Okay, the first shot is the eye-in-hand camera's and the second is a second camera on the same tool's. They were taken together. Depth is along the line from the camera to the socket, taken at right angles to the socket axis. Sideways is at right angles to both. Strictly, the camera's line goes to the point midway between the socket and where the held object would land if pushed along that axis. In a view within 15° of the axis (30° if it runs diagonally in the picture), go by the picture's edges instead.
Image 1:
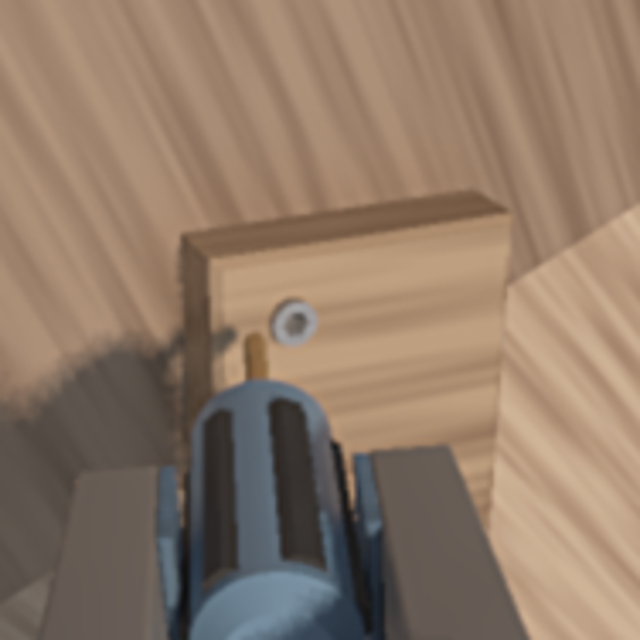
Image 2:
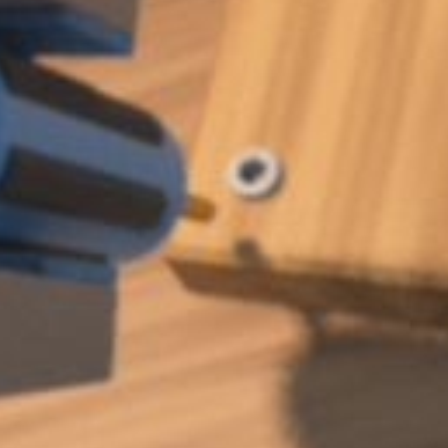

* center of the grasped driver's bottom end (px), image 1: (254,341)
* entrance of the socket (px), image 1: (296,324)
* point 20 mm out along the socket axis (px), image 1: (349,374)
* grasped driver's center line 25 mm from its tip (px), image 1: (260,415)
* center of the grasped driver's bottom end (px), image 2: (206,211)
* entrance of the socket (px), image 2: (252,171)
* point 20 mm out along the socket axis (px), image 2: (215,101)
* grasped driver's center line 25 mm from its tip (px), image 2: (136,192)
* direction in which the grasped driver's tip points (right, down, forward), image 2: [0.44, 0.06, 0.89]
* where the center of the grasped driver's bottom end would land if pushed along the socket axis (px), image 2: (221,235)
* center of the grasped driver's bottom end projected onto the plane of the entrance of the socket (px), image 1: (235,322)

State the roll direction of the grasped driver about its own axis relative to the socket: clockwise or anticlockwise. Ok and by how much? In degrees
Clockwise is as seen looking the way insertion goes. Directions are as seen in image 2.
Can't tell exactly from this view: probably between 23° clockwise and 13° anticlockwise. A closer look or another angle would help.

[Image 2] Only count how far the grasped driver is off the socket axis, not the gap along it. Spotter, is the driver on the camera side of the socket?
Yes

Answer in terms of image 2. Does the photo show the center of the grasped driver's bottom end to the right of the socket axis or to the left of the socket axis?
left

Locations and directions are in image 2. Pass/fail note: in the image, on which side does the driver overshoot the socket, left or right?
Left

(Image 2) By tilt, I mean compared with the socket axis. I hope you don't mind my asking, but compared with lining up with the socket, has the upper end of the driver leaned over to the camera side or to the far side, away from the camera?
Camera side
